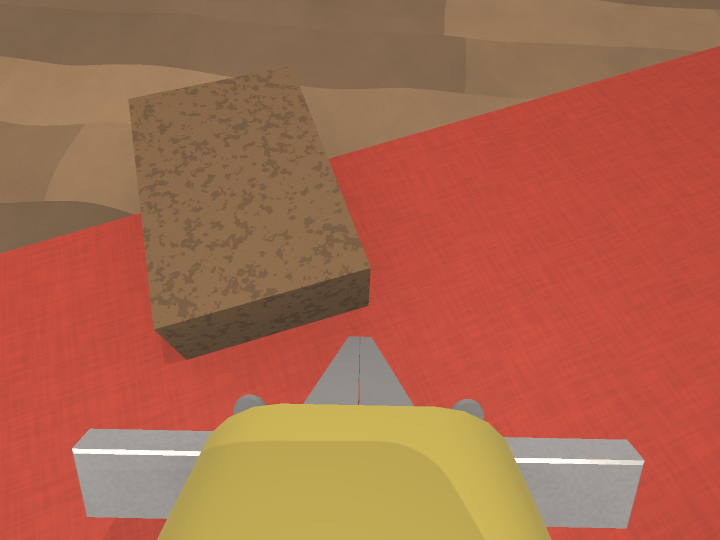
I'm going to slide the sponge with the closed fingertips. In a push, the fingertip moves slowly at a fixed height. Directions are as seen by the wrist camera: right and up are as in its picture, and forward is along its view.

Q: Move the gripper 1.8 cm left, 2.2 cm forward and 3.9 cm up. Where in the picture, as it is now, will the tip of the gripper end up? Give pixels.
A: [305, 214]

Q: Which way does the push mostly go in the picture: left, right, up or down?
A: up

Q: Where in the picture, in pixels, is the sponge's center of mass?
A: [244, 198]

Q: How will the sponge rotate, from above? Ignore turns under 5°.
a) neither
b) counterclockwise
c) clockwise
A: b

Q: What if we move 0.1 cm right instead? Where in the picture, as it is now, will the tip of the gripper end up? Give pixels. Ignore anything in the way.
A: [362, 346]

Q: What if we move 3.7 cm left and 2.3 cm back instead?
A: [195, 364]
